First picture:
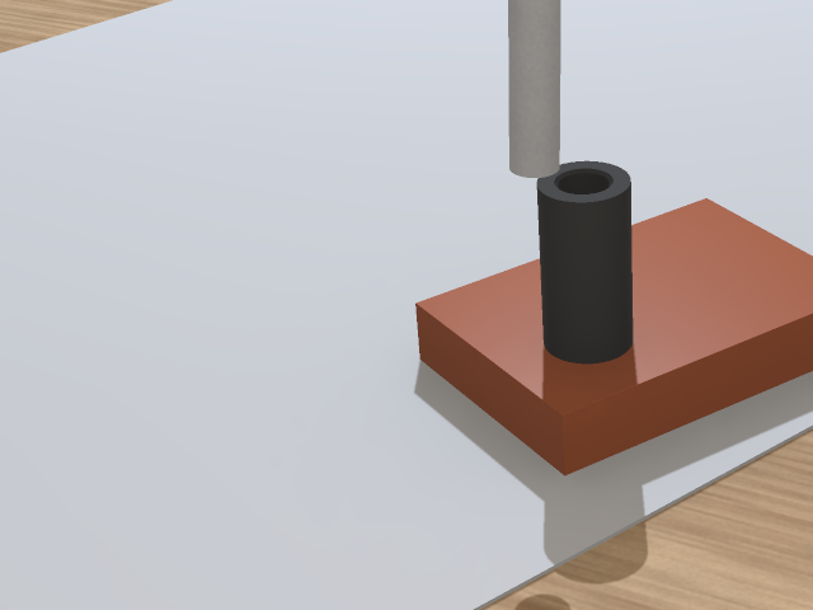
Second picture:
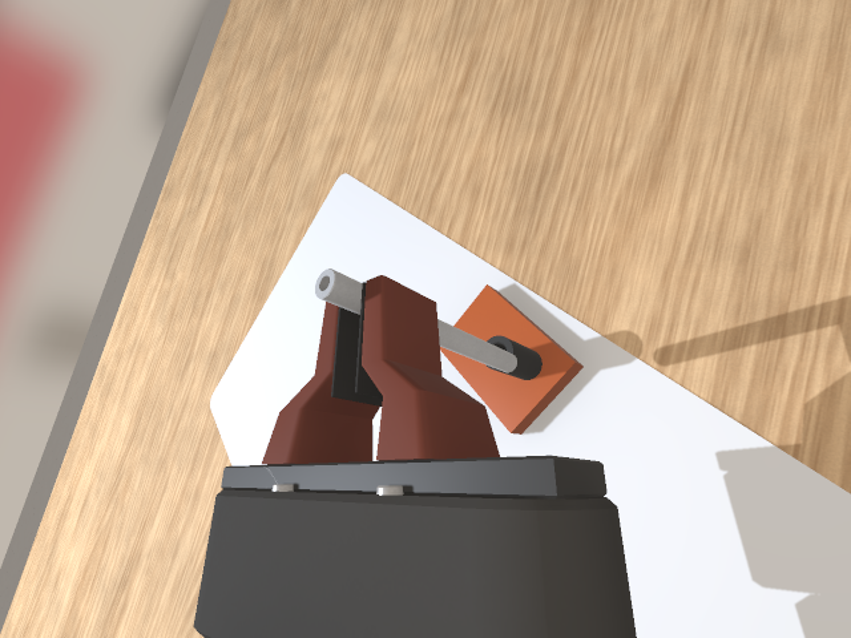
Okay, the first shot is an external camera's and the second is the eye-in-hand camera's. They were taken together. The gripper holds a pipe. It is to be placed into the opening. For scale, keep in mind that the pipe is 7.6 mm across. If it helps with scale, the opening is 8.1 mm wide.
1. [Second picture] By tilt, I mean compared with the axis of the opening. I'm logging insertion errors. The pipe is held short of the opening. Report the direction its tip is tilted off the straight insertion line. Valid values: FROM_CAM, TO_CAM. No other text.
TO_CAM
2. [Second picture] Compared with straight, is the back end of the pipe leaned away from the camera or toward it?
Away from the camera
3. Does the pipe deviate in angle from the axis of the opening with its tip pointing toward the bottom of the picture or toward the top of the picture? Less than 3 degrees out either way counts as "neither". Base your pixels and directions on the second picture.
neither
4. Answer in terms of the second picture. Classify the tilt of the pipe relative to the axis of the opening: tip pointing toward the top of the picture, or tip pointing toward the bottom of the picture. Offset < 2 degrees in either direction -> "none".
none
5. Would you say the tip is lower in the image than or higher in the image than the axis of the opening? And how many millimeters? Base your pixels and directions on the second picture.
2 mm lower
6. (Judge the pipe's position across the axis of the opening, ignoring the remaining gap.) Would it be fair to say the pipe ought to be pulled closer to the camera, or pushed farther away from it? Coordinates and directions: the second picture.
pushed
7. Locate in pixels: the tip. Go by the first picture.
(534, 167)
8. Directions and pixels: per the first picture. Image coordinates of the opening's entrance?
(583, 181)
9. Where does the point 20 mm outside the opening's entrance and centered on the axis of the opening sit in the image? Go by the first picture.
(580, 61)
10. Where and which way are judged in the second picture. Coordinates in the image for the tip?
(508, 362)
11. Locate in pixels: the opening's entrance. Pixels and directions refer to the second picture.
(497, 352)
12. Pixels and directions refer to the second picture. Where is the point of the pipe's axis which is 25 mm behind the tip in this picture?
(473, 347)
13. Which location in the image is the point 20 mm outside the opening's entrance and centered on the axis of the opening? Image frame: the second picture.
(471, 342)
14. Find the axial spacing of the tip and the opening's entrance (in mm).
6
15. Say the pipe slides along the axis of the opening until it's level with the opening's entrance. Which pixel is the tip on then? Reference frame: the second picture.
(515, 365)
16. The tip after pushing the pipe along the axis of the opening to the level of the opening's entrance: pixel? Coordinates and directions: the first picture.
(536, 203)
